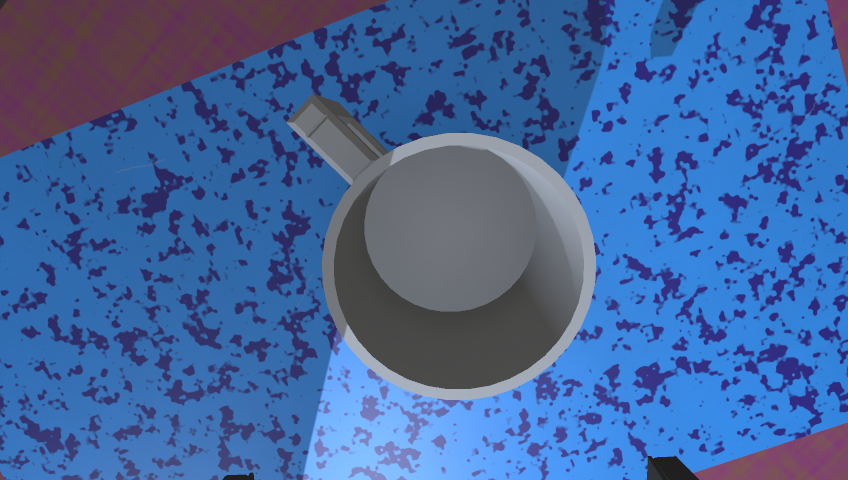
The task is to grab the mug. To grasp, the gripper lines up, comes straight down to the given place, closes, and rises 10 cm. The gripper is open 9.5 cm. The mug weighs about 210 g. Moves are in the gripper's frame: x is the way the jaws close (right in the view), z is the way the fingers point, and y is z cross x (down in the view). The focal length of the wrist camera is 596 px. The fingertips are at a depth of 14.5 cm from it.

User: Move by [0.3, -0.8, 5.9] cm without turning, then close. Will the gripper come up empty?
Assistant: Yes.

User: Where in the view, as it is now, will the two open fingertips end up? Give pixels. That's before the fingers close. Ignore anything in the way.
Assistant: [312, 363] and [592, 350]

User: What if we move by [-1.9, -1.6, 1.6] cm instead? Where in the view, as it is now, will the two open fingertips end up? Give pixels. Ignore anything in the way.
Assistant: [196, 399] and [553, 383]

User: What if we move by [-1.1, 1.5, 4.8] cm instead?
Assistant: [269, 445] and [560, 432]
